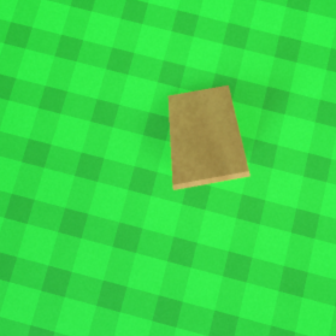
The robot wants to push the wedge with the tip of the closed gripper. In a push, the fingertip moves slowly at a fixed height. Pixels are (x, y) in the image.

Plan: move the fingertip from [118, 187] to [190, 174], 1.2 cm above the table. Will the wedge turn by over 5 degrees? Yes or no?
Yes
